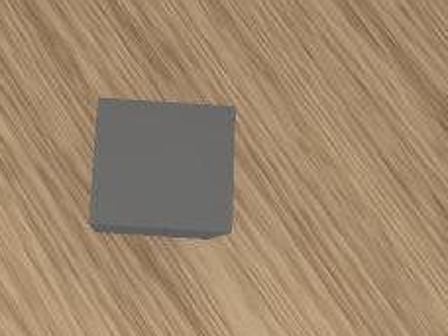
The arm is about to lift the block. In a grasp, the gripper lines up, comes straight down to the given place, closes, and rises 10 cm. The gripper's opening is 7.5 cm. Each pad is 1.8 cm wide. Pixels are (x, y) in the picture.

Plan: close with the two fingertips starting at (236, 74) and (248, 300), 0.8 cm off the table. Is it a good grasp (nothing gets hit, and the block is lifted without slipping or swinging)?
No
